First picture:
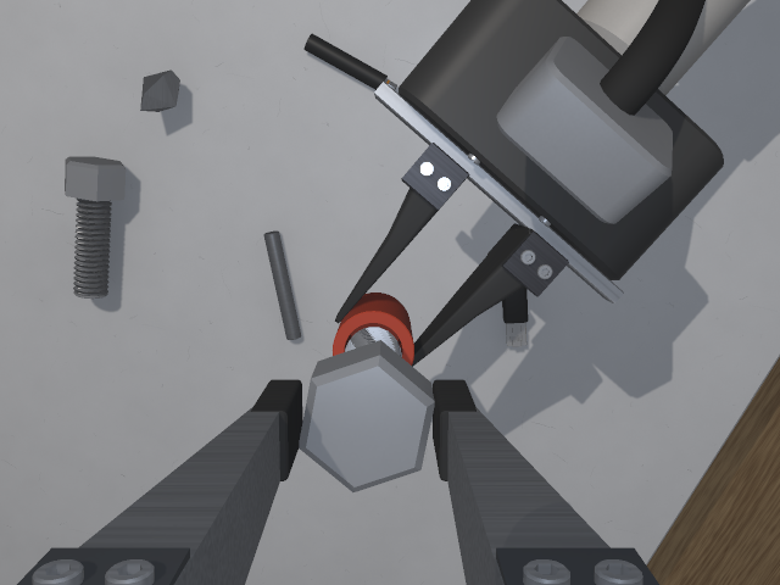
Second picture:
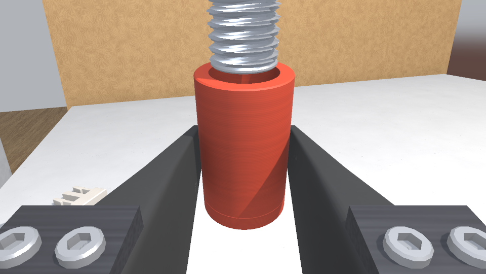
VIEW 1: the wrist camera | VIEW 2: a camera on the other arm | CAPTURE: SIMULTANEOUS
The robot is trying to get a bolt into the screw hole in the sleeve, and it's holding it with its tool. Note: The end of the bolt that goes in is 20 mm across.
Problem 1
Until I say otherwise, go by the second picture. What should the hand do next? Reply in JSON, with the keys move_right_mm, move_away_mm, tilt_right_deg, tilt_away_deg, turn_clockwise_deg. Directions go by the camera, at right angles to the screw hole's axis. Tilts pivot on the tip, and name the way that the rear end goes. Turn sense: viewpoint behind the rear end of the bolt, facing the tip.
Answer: {"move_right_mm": 0.1, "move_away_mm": 0.0, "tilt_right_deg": 0, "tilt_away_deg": 0, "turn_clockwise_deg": 0}
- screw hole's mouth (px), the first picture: x=373, y=351
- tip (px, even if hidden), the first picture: x=373, y=353
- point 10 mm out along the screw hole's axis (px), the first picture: x=372, y=358
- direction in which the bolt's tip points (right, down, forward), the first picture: [0.00, -0.14, 0.99]
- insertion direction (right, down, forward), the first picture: [0.00, -0.14, 0.99]
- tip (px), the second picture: x=244, y=64
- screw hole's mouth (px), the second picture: x=244, y=71
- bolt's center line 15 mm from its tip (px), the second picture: x=243, y=8
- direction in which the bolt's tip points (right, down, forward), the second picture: [0.00, 0.87, 0.49]
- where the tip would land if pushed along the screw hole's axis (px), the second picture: x=244, y=71
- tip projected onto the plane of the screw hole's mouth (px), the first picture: x=373, y=351
